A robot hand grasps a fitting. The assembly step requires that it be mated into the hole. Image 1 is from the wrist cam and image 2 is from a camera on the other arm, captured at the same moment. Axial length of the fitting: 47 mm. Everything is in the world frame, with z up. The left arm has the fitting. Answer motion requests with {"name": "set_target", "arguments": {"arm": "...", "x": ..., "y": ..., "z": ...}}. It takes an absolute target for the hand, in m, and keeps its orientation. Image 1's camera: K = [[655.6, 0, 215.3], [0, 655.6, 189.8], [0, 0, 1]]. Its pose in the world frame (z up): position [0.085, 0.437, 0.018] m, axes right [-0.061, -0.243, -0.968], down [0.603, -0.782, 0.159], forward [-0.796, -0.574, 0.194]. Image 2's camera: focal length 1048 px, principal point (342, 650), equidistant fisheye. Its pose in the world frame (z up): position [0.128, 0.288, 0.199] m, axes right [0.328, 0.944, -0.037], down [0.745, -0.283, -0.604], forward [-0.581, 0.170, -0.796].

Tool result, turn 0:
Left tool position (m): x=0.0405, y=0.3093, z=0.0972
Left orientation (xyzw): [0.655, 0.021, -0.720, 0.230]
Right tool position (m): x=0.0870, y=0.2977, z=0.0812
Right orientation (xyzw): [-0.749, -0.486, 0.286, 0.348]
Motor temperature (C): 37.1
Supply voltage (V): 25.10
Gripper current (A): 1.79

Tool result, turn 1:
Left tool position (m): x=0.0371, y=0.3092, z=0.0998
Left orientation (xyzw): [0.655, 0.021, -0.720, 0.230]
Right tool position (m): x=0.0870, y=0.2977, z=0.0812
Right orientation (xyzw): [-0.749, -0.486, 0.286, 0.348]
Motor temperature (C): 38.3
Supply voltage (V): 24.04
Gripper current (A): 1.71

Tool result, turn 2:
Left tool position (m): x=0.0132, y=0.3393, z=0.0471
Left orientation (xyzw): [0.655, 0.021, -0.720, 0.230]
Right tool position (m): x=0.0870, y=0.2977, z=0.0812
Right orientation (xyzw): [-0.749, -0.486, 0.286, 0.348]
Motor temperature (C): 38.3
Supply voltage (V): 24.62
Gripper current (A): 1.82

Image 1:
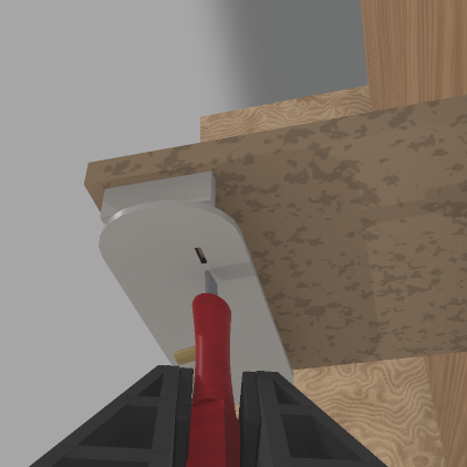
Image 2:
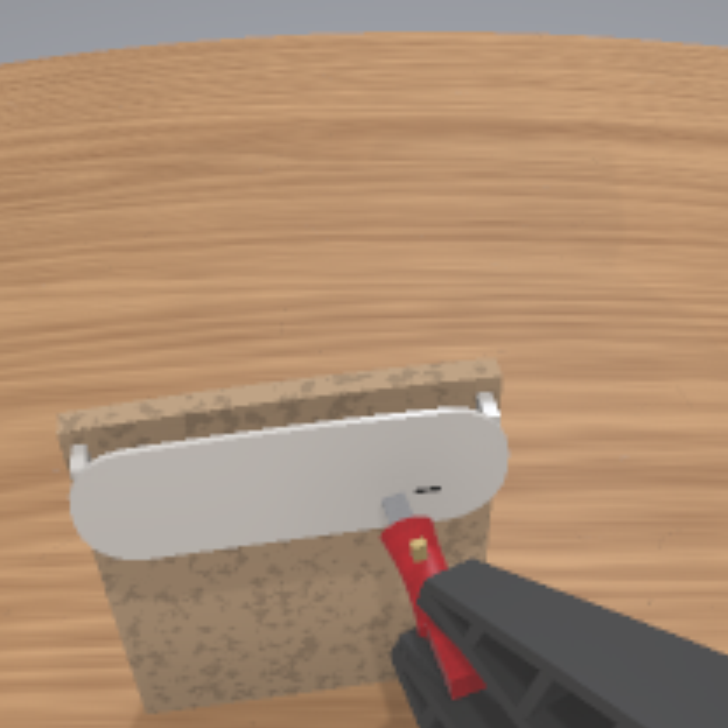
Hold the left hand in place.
{"name": "set_target", "arguments": {"arm": "left", "x": 0.0132, "y": 0.3393, "z": 0.0471}}
